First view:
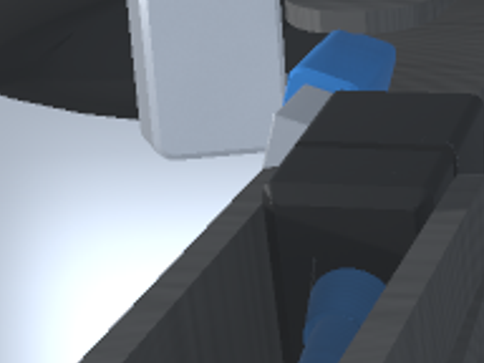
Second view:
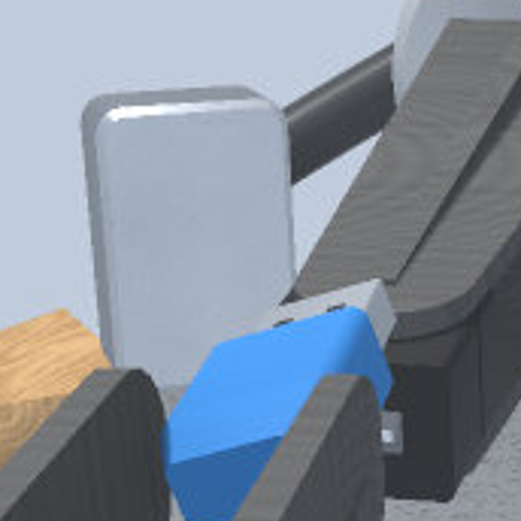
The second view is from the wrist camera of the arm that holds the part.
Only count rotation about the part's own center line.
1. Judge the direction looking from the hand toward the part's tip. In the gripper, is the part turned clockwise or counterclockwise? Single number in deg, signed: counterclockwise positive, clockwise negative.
17

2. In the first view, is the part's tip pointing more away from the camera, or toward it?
toward

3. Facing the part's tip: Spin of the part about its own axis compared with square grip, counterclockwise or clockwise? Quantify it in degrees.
clockwise, 17°

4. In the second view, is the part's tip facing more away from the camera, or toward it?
away
